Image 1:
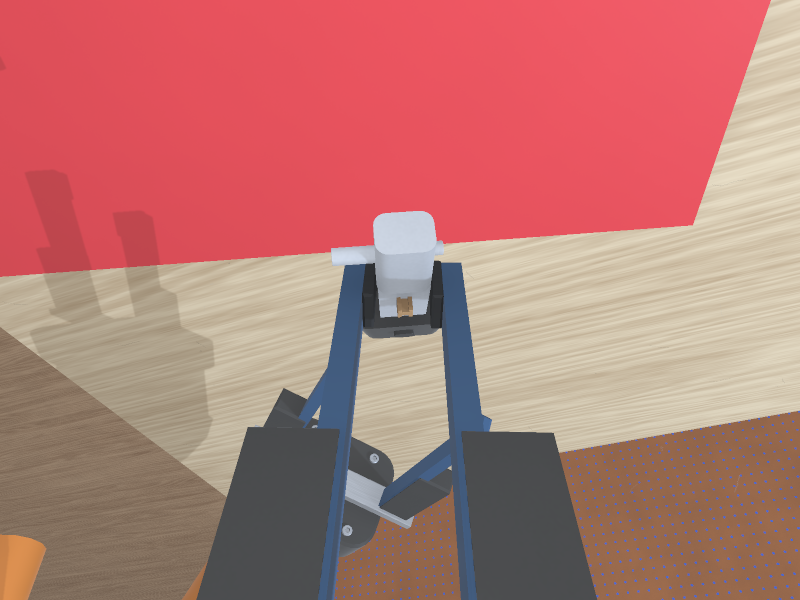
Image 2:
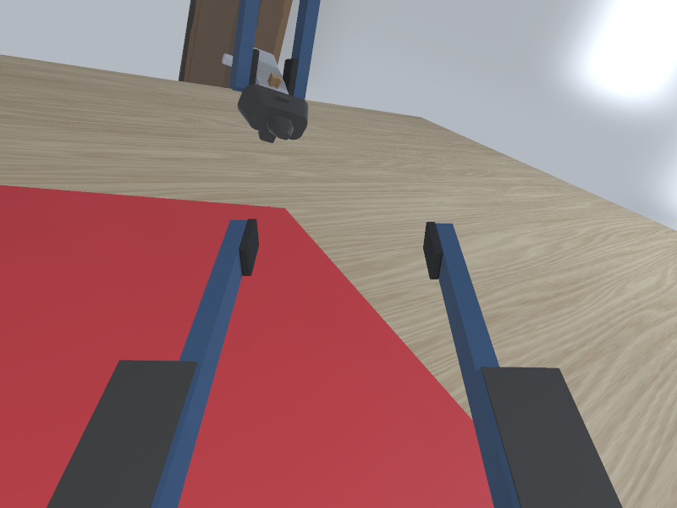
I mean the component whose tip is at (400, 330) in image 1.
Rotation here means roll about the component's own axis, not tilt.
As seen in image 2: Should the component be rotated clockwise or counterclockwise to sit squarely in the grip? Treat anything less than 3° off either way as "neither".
counterclockwise
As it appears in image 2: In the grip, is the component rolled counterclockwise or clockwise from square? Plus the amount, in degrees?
clockwise, 6°
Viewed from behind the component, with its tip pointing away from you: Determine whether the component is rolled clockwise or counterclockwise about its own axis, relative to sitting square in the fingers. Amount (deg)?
counterclockwise, 6°
